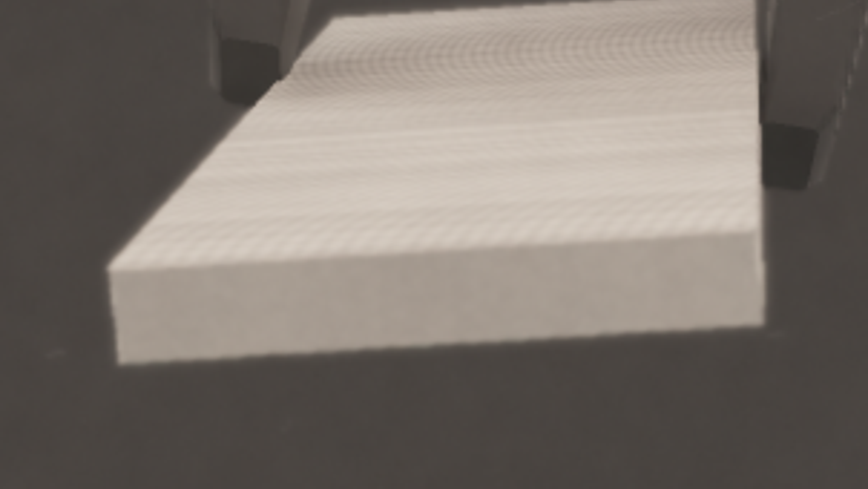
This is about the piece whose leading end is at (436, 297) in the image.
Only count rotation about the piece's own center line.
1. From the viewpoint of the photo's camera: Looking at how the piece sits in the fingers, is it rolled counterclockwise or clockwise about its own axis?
Counterclockwise

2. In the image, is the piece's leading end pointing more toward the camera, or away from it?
Toward

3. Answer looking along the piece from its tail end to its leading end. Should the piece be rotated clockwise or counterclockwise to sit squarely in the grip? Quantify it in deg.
13° counterclockwise
